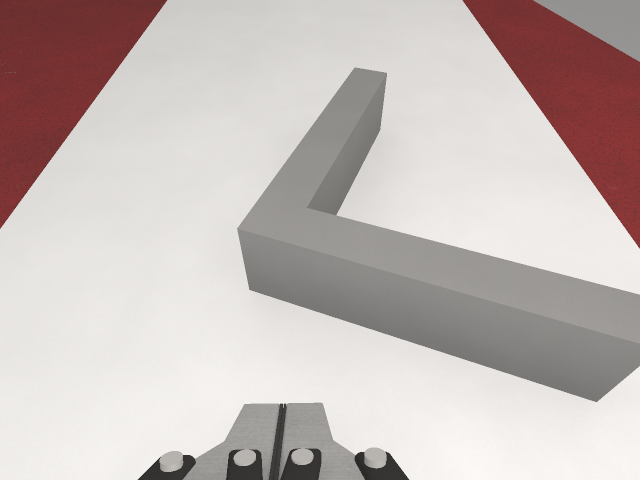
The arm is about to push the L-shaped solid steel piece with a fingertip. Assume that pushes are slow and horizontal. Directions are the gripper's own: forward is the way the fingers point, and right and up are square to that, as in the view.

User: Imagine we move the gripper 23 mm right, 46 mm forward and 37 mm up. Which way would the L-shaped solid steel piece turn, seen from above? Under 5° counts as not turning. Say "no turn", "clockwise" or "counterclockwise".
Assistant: no turn

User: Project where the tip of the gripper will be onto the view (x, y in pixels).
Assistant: (352, 269)

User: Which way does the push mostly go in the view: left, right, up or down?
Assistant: up

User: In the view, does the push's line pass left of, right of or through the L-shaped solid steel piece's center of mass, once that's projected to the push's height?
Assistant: Through it

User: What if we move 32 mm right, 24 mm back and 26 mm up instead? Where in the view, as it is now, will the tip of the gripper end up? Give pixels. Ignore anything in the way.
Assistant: (426, 392)
